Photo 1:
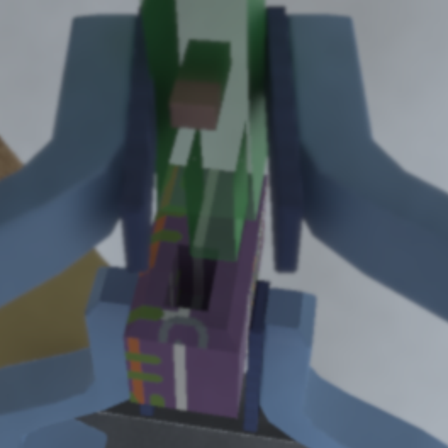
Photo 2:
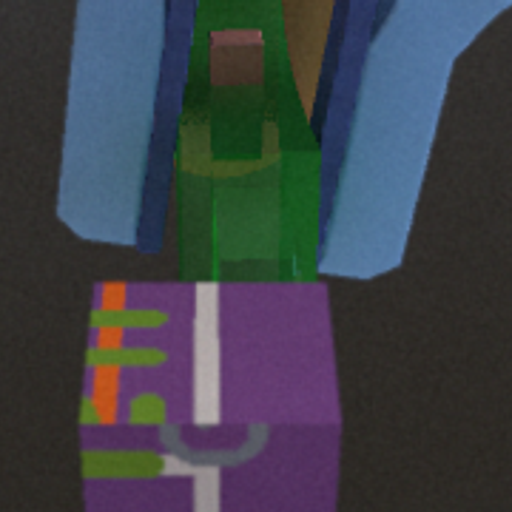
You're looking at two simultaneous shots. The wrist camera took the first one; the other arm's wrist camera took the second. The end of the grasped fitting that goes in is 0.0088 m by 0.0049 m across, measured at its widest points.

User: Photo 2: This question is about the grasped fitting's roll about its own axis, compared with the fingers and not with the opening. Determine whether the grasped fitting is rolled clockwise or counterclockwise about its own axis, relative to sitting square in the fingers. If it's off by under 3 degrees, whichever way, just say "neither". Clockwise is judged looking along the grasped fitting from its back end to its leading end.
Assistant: Clockwise
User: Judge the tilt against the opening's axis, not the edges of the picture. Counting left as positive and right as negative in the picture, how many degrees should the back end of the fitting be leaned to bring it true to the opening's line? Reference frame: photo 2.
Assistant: -3°
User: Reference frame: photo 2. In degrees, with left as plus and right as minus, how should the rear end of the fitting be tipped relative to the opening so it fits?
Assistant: -3°
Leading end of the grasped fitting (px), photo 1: (220, 229)
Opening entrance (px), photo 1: (192, 276)
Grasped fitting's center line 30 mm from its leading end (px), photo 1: (208, 8)
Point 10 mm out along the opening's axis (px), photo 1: (191, 221)
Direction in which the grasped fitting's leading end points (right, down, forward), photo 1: [0.06, 0.73, 0.69]
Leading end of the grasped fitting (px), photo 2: (257, 316)
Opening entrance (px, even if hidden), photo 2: (208, 390)
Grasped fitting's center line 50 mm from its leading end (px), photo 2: (220, 32)
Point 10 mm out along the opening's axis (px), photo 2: (208, 308)
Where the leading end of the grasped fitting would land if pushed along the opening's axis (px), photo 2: (260, 392)
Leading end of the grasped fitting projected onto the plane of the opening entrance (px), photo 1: (219, 279)
